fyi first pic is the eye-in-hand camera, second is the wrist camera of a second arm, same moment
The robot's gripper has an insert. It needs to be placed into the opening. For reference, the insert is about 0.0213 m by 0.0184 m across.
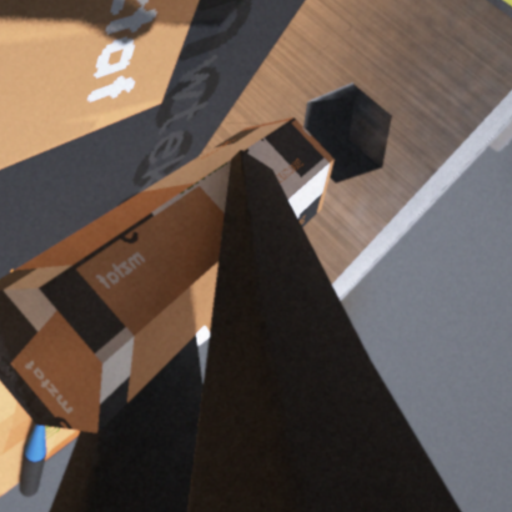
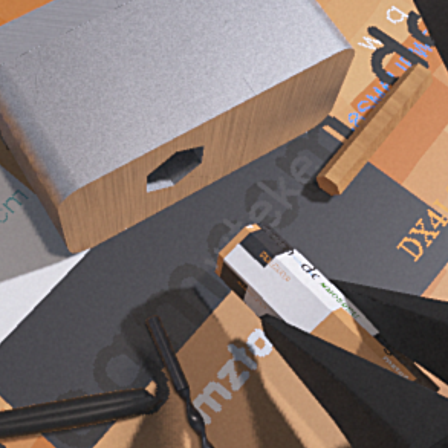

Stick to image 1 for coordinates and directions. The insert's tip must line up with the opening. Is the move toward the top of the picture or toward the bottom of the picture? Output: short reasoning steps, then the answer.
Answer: Leading end at (283, 168), opening at (343, 134)
Gap along the axis ≈ 32.7 mm
Pushed straight in, it lands at (345, 150)
Its miss has a component of 16.6 px toward the bottom of the picture
Scale that way ≈ 4.33 px/mm
Offset = 16.6 / 4.33 = 3.8 mm
So: up
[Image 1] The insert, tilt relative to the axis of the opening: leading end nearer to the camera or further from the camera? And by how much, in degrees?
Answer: 3 degrees nearer
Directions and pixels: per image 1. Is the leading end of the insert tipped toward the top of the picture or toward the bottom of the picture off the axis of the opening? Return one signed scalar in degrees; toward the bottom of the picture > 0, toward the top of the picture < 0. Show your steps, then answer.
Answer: Leading end at (283, 168)
50 mm back along its center line: (126, 291)
If it were straight, that would be at (114, 215)
The difference has a component of 78.1 px toward the bottom of the picture
At about 7.53 px/mm, that's 78.1 / 7.53 = 10.4 mm
Its rear end leans asin(10.4 / 50) = 12° that way, so its leading end points toward the top of the picture
So: -12
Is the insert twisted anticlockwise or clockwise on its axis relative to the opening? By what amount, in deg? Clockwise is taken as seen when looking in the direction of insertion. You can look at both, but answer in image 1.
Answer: 9 degrees clockwise
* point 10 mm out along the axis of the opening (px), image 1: (327, 137)
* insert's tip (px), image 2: (240, 247)
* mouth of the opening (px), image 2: (175, 169)
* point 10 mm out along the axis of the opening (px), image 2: (191, 194)
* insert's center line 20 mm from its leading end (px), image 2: (287, 293)
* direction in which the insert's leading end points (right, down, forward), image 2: [-0.63, -0.68, 0.39]
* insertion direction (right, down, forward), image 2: [-0.50, -0.82, 0.29]
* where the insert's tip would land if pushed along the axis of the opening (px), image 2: (183, 161)
